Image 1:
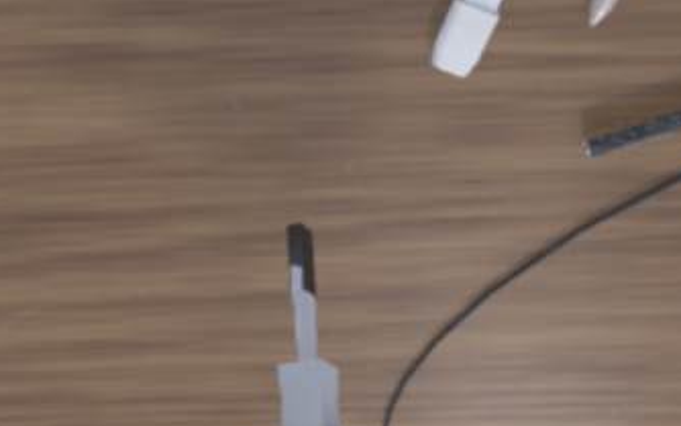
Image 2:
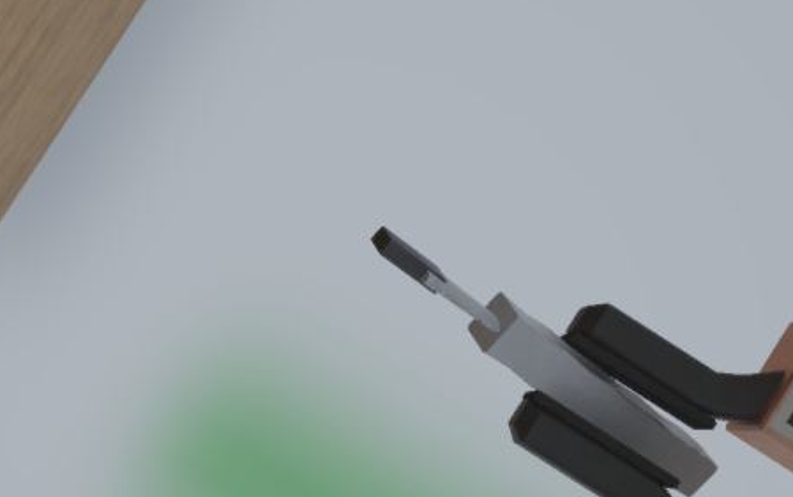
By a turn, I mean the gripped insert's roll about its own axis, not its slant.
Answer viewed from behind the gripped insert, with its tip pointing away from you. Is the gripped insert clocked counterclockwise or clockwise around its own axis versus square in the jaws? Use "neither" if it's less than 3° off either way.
counterclockwise

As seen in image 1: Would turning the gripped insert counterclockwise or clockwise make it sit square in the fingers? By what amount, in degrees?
19° clockwise
